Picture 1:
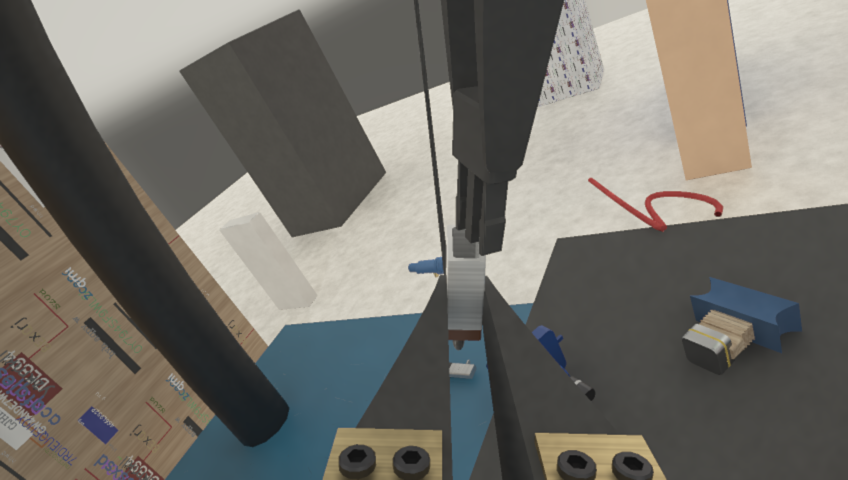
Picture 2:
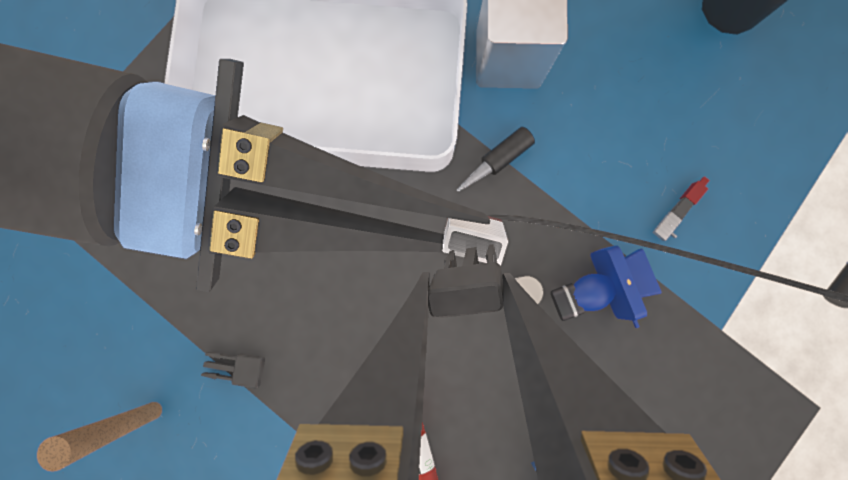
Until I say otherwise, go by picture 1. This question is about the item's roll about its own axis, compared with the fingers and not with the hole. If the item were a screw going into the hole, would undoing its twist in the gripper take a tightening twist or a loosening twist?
It would take a tightening twist of 11 degrees.
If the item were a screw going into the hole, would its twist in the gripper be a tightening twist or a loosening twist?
It would be a loosening twist of 11 degrees.
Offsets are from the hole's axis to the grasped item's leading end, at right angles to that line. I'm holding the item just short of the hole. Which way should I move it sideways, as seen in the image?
Left.
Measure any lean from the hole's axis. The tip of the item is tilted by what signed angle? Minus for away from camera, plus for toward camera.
-5°
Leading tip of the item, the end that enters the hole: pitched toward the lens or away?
Away
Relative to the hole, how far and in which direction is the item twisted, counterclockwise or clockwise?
It's twisted 25° counterclockwise.
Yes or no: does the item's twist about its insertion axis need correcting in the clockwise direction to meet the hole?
Yes
